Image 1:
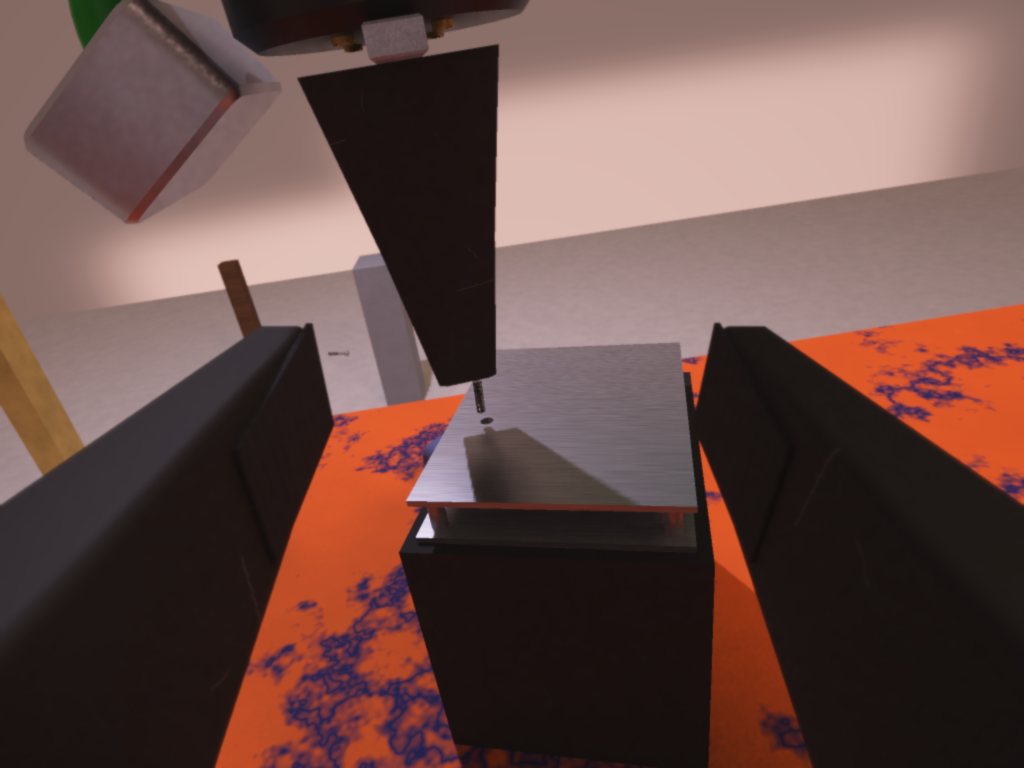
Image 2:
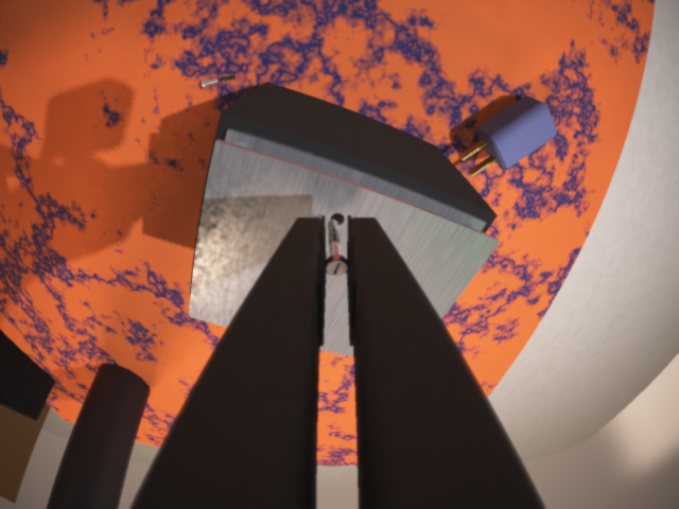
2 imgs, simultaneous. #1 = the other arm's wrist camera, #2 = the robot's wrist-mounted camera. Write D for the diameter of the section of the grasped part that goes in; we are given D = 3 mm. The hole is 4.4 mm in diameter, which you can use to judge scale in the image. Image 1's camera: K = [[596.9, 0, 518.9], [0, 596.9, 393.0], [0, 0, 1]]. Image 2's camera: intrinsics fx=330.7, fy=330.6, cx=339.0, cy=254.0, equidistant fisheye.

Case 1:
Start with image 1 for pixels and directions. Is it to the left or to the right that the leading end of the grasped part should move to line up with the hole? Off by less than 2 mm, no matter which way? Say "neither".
neither

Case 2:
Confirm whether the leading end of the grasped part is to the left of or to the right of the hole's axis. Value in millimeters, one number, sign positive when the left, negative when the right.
1.2

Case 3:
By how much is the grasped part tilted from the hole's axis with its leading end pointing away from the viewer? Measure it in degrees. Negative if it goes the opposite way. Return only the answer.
-2

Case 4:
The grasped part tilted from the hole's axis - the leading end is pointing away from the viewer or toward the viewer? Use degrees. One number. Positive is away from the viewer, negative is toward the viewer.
-2

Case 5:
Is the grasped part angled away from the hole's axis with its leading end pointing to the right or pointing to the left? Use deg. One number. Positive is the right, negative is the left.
-2

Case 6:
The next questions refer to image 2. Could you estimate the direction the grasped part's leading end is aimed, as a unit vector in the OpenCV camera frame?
[-0.07, -0.62, 0.78]

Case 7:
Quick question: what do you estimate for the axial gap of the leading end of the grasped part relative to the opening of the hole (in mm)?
4.7 mm

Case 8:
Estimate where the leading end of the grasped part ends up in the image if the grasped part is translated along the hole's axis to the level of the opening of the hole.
[332, 215]

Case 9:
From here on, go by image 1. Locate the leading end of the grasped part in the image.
[481, 411]

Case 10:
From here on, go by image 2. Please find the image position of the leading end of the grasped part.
[332, 223]

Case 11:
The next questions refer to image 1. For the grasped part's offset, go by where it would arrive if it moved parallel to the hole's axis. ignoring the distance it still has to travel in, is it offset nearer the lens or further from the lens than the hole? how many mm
nearer the lens, 1.6 mm

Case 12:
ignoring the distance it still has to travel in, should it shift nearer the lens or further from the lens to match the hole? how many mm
further from the lens, 1.6 mm

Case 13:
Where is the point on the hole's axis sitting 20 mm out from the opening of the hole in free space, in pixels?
[477, 366]

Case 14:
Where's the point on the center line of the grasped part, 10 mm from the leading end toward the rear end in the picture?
[477, 383]

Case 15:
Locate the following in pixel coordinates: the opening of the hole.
[486, 420]

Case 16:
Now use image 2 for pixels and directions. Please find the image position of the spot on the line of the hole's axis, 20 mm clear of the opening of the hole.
[339, 257]

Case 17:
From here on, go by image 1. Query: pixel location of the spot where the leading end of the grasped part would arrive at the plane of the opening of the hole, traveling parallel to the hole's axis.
[483, 424]

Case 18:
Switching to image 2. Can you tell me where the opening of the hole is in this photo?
[337, 219]

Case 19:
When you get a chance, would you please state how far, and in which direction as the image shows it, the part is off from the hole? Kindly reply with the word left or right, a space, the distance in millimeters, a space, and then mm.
left 1.5 mm

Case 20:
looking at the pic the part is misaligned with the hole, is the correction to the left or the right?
to the right
